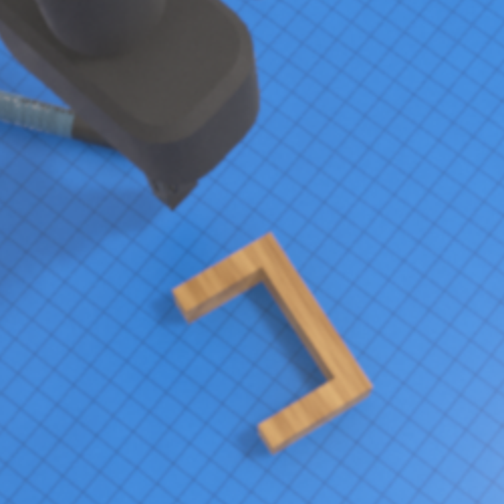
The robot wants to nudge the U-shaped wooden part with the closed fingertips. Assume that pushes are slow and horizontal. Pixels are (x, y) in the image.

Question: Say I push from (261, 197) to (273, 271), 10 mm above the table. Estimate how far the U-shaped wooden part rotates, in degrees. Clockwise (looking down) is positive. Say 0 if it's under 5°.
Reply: 0
